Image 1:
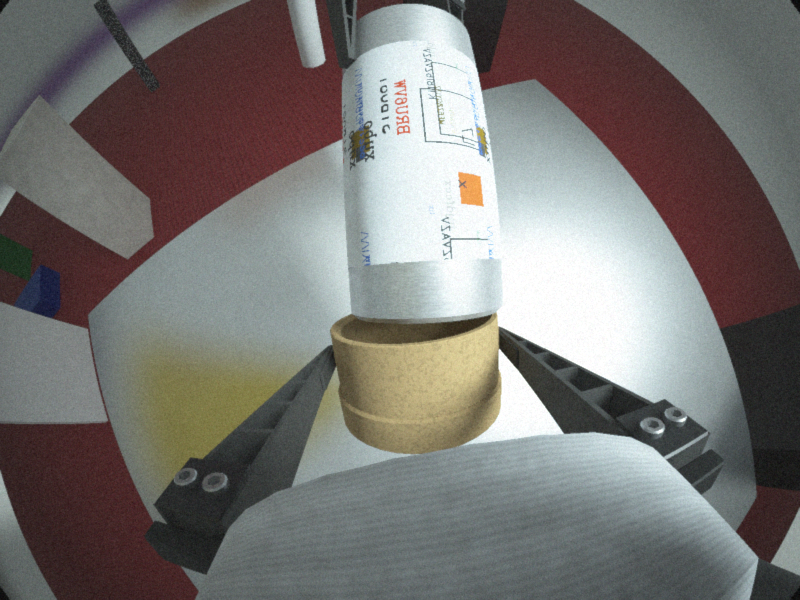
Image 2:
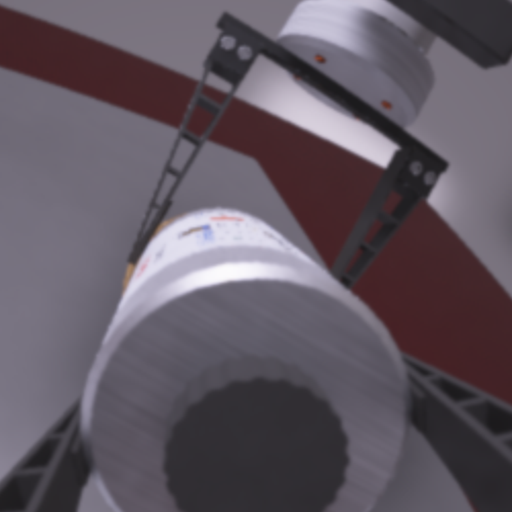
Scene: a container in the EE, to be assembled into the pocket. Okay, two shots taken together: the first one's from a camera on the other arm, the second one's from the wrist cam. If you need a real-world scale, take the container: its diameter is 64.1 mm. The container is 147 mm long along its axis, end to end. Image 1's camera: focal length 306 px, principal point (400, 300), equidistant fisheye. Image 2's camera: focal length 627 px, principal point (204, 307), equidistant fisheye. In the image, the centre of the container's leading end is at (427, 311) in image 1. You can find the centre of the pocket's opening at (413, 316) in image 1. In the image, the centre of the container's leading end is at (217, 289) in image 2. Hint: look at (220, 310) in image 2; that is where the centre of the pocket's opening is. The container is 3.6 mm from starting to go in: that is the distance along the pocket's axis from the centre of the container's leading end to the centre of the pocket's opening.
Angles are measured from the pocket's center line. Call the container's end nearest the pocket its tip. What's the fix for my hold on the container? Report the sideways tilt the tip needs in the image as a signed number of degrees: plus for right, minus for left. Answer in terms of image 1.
2.4°

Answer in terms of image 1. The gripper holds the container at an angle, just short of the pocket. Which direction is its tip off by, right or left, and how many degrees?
Left, 2.4 degrees

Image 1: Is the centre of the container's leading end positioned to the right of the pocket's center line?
Yes

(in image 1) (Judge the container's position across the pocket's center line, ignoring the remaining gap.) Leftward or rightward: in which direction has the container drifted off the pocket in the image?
Rightward

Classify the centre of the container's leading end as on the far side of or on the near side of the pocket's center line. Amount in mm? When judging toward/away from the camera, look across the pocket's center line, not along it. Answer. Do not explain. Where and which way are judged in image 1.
Near side, 6.5 mm

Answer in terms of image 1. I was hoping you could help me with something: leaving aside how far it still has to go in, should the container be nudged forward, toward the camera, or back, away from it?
back

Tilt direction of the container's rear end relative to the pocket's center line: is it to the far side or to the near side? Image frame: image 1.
Far side

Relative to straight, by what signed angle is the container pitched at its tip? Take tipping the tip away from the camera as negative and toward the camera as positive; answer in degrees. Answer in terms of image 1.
+6.1°
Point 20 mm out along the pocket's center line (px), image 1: (408, 272)
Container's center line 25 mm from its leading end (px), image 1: (424, 252)
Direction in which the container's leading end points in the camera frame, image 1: [0.06, 0.99, 0.09]
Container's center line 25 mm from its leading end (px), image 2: (220, 303)
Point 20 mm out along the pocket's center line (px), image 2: (227, 319)
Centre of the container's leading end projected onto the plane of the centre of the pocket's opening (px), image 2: (215, 288)
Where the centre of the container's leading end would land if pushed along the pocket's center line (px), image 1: (428, 319)
